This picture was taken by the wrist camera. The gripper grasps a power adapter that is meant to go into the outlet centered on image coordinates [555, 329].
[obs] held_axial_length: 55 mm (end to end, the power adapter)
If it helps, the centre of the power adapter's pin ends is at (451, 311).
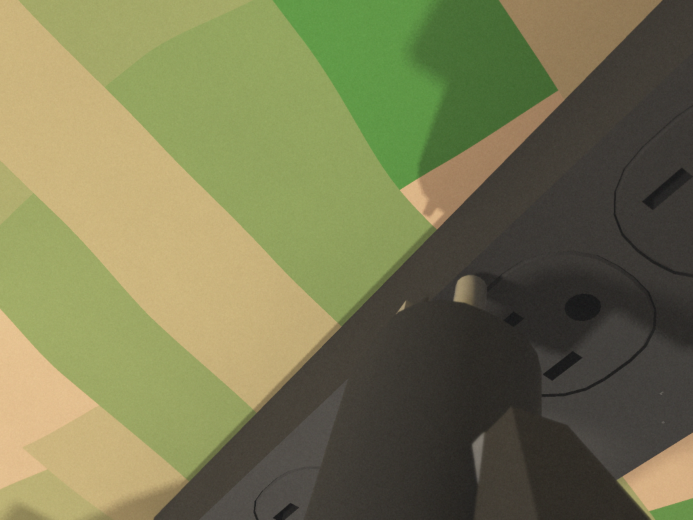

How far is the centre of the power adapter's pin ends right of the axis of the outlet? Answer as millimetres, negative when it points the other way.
-16.1
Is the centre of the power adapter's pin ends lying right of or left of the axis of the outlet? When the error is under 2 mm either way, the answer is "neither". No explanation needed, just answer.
Left
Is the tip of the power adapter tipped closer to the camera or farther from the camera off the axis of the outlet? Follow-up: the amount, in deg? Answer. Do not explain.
Farther, 4.2 deg
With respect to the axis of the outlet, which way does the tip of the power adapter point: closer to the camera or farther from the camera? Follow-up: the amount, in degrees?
Farther, 4.2 deg
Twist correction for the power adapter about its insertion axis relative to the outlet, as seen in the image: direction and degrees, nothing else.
clockwise 8.4°
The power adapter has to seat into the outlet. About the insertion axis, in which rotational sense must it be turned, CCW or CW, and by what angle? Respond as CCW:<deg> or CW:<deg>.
CW:8.4
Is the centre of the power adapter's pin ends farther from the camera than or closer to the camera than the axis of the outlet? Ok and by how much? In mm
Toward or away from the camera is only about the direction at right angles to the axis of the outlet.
Closer, 6.0 mm
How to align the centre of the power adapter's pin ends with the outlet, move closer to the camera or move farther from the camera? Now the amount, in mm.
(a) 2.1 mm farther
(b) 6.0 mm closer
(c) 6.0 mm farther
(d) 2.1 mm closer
c
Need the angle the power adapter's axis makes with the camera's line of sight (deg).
35.9 deg
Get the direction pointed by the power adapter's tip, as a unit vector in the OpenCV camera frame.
[0.21, -0.52, 0.83]
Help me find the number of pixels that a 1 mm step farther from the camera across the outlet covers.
4.8
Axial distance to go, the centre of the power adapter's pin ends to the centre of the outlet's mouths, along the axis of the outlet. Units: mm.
1.7 mm
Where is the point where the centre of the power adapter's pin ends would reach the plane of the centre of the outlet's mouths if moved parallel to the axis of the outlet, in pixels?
(451, 304)
